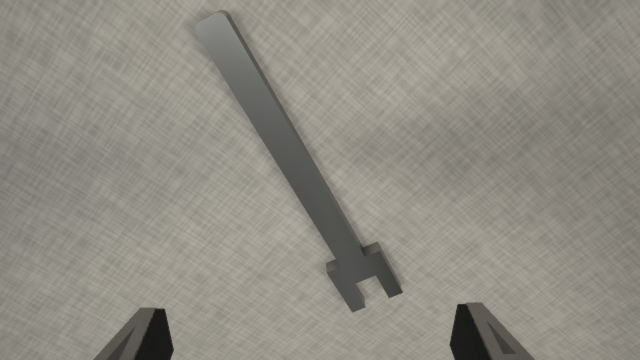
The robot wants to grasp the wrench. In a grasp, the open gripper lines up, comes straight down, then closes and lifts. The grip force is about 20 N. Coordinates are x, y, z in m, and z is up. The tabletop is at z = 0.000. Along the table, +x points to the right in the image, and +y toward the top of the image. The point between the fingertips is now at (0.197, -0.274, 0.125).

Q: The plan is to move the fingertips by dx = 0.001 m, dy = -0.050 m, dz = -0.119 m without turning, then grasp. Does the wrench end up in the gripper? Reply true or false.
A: true

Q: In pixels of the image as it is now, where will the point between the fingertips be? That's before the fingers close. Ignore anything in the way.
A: (312, 224)

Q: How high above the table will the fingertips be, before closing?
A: 0.005 m

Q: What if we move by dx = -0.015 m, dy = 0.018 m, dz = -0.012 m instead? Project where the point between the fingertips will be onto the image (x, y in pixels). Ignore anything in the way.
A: (248, 233)

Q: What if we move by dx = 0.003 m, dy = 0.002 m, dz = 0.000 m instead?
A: (324, 320)
